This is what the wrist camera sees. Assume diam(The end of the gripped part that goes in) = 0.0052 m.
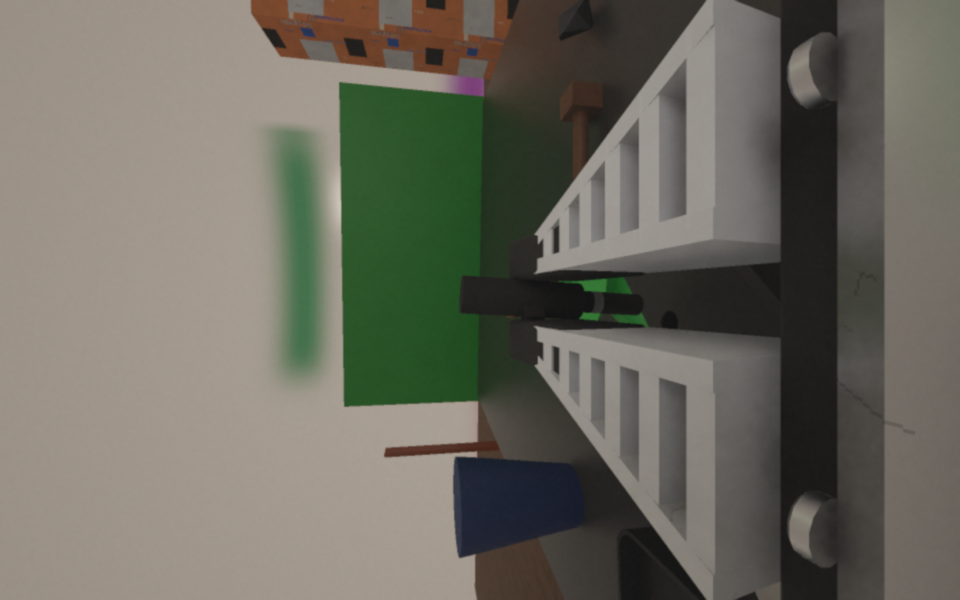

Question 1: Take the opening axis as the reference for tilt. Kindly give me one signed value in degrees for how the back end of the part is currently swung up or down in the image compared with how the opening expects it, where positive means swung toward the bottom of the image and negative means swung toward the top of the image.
-3.1°
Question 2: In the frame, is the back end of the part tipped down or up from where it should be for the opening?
up
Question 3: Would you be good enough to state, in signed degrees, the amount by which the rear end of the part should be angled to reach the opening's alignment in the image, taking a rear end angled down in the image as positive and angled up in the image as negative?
+3.1°
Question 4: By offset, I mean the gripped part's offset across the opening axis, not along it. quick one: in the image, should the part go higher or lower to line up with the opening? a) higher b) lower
b
